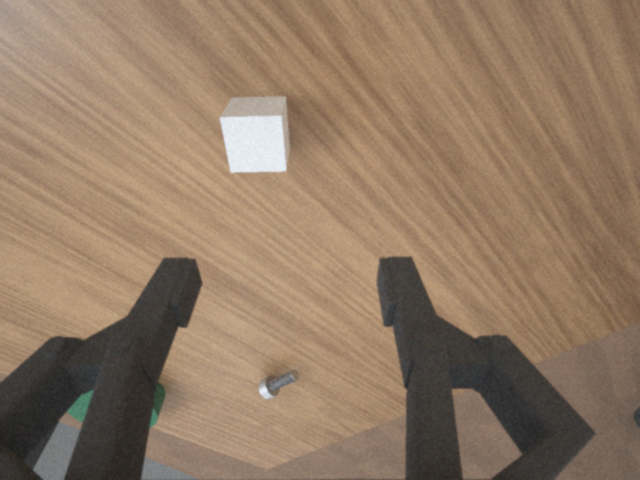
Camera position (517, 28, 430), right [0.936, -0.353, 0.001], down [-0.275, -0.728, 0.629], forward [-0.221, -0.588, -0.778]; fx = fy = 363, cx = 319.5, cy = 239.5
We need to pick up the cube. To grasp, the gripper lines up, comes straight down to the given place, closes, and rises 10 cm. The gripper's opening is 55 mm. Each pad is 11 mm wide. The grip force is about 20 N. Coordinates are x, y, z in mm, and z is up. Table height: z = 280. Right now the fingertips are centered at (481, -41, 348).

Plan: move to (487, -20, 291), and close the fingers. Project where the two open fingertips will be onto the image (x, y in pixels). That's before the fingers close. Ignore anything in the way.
(221, 127) and (360, 126)

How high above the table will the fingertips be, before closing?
11 mm

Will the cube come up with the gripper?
Yes.
